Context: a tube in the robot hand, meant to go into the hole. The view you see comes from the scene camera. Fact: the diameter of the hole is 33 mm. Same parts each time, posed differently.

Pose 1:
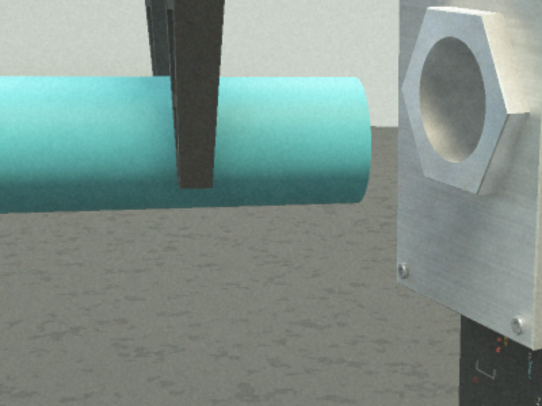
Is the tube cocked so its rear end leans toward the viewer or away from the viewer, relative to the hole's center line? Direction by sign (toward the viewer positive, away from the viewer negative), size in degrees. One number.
-13
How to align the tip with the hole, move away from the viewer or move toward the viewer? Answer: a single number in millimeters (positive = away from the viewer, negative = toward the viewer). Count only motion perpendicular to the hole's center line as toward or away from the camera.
-0.8
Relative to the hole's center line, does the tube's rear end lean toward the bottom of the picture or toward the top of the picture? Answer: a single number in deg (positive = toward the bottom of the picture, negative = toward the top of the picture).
-4

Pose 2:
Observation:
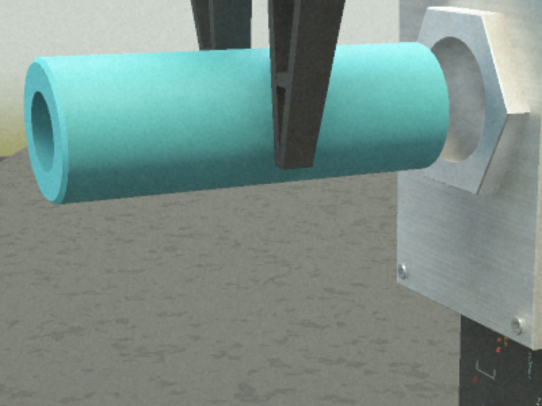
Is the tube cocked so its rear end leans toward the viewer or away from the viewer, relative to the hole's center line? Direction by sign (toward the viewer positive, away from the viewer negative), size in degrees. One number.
0
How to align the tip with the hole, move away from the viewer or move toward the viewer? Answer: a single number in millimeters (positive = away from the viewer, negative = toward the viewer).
6.5
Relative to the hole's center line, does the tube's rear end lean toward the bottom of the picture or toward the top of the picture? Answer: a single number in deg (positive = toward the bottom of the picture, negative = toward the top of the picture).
0

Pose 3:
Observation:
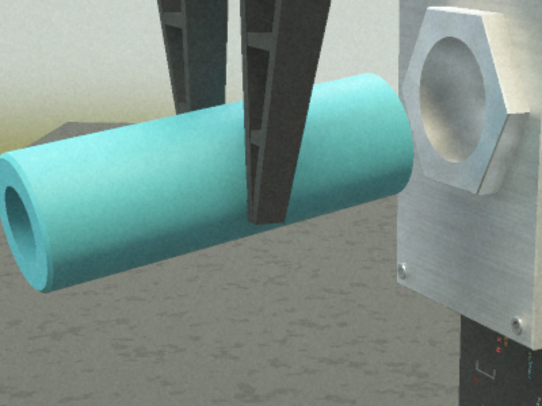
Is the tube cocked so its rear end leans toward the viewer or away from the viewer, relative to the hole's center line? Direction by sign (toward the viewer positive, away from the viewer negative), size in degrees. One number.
3
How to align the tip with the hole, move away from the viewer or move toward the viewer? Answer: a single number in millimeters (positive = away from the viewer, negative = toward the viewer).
-1.4
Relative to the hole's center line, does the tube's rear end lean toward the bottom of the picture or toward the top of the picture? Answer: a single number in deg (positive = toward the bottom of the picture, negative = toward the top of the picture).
8
